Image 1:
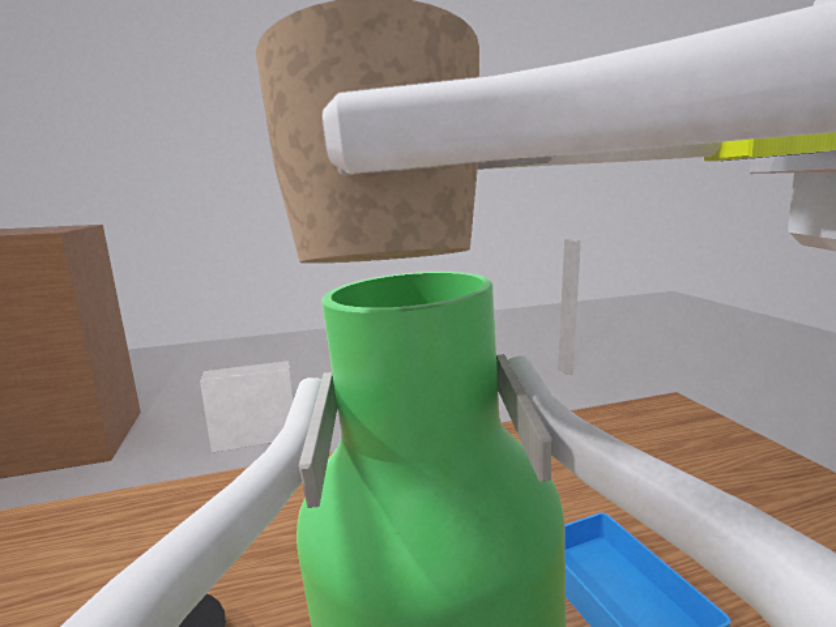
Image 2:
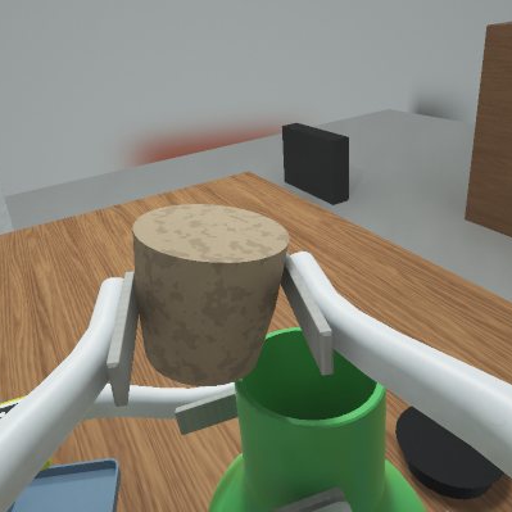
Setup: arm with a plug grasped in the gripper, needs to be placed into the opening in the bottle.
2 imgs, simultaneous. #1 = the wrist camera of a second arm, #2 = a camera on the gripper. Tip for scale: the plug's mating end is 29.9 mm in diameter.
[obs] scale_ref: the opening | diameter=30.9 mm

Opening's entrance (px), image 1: (407, 287)
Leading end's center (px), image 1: (385, 256)
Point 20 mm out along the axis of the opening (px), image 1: (397, 186)
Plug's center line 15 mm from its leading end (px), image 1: (377, 154)
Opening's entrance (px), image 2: (307, 369)
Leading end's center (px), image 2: (202, 347)
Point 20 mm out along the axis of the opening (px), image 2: (303, 293)
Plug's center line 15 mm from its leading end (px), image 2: (207, 287)
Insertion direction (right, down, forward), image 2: [0.11, 0.94, 0.33]
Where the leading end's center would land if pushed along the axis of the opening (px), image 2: (207, 384)
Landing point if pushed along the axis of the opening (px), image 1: (392, 319)

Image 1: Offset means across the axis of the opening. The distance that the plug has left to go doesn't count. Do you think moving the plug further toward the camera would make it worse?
Yes

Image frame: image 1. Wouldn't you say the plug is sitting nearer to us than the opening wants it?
Yes

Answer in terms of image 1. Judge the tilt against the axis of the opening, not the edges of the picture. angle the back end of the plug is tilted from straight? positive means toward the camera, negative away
-10°

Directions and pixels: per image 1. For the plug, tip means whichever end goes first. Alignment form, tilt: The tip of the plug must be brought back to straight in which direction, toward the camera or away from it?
The tip must be brought back 10° away from the camera.
